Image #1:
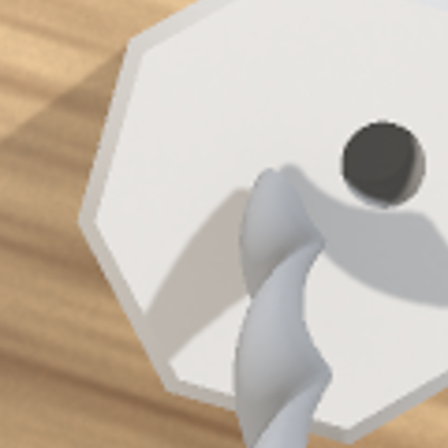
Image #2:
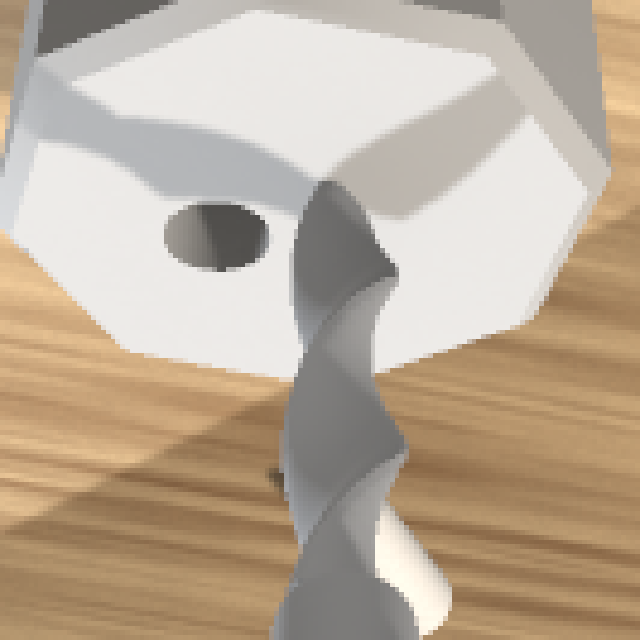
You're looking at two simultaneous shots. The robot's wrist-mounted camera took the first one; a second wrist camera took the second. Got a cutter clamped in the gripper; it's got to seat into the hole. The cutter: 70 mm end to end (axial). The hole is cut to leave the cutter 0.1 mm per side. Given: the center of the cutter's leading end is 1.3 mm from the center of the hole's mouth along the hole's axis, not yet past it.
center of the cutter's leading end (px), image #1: (282, 202)
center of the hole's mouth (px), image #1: (383, 164)
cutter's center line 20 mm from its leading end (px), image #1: (282, 338)
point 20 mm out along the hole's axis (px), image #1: (401, 197)
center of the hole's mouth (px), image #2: (216, 237)
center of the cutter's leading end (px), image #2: (345, 224)
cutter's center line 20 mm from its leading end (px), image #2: (345, 400)
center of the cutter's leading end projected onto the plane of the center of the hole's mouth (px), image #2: (345, 208)
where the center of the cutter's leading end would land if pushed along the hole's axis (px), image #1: (282, 200)
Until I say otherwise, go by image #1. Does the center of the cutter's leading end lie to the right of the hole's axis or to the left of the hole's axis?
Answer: left
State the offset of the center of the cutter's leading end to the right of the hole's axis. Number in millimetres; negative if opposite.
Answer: -8.9
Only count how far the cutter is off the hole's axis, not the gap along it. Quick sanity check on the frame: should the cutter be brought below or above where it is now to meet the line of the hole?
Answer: Above
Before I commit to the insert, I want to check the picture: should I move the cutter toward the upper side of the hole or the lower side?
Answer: Move it toward the upper side in the picture.
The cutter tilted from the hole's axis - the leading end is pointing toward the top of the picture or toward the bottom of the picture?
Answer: up
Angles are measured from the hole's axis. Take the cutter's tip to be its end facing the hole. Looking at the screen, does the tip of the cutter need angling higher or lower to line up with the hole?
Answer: Lower
